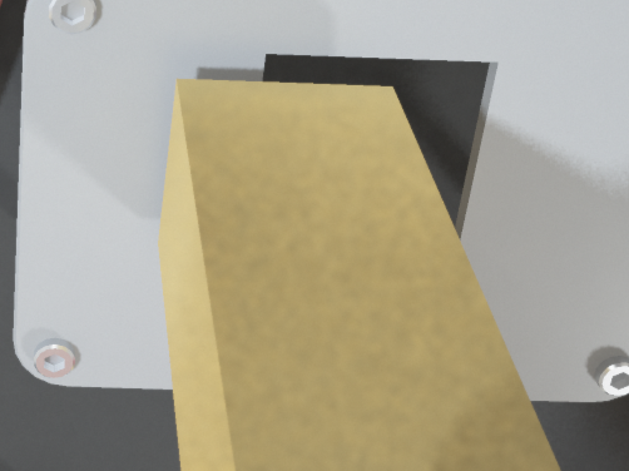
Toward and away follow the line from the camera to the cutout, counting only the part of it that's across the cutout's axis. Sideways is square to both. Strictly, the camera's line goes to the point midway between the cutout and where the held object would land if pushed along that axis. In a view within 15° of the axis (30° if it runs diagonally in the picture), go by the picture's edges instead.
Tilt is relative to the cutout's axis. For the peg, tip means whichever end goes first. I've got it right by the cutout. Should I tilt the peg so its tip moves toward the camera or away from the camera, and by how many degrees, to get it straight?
Tip away from the camera, 6.7°
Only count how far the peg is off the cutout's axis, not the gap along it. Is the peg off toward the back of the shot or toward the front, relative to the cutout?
Toward the front
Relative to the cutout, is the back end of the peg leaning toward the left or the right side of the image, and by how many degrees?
Toward the left side, 3.8 degrees
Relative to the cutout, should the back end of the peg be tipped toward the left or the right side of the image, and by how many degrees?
Toward the right side, 3.8 degrees
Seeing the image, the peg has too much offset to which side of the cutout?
The left
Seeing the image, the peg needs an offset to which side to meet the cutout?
The right
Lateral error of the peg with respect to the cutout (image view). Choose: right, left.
Left
